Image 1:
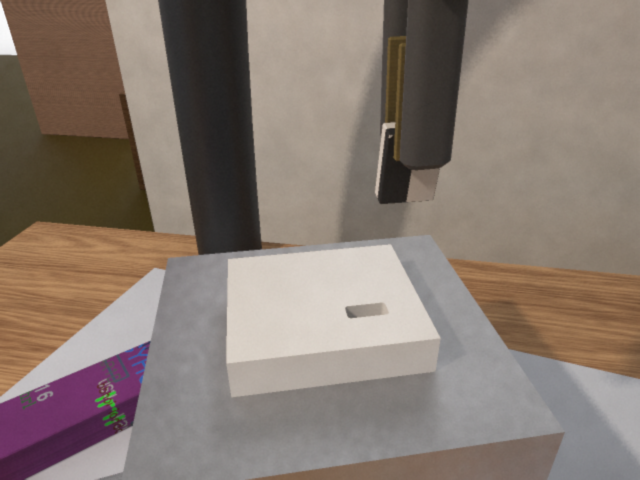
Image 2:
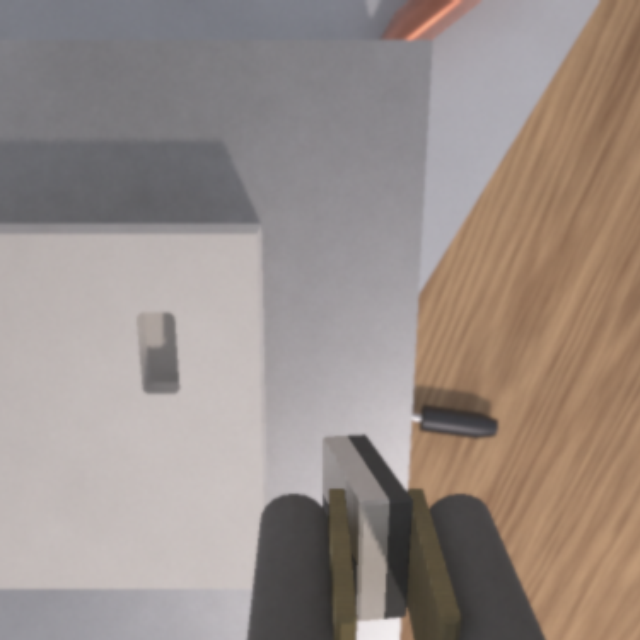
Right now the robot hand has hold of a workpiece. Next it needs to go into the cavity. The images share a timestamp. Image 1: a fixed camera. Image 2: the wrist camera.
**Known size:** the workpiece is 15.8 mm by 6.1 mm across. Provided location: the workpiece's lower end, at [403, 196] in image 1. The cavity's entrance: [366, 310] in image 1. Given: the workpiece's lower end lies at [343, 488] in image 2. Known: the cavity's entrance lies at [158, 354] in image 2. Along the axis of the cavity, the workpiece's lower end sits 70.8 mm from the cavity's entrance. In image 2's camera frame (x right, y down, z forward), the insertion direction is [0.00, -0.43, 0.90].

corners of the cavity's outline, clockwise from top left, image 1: [344, 306], [384, 302], [389, 314], [348, 318]
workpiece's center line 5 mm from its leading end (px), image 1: [406, 182]
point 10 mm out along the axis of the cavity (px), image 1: [367, 291]
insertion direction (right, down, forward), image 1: [0.01, 0.86, 0.52]
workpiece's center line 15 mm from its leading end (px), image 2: [369, 535]
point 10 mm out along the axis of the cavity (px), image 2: [150, 366]
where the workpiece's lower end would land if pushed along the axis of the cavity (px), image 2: [330, 356]
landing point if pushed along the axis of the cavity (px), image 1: [388, 374]
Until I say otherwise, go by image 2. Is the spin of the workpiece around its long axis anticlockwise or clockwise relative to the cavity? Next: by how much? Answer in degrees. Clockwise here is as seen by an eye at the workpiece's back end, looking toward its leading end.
0 degrees
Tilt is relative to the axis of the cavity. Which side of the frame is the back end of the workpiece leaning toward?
Right
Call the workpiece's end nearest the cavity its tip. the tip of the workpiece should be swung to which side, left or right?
right
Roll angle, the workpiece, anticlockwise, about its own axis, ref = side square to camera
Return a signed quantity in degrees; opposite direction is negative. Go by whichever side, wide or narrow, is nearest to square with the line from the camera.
-27
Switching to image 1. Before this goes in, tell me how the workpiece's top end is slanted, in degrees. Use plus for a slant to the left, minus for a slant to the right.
-3°
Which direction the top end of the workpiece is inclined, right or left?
It is inclined to the right.
